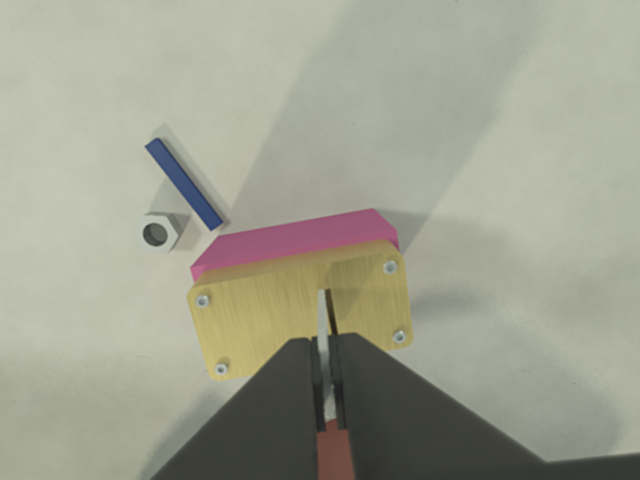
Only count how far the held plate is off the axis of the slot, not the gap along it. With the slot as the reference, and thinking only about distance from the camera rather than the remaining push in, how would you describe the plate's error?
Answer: Closer to the camera than the target
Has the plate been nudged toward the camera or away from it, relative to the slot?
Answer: Toward it
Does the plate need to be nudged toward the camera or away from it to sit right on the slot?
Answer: Away from it
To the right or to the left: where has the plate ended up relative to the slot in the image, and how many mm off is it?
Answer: To the left, 3.0 mm
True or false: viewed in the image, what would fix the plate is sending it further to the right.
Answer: True
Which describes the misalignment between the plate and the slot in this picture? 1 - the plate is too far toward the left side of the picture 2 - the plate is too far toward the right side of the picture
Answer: 1
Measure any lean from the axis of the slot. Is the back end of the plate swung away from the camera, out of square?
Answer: No
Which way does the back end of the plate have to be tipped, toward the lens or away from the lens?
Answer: Away from the lens
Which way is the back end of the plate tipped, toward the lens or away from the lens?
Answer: Toward the lens
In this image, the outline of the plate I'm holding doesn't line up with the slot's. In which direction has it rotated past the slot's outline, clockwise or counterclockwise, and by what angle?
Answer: Clockwise, 5°.
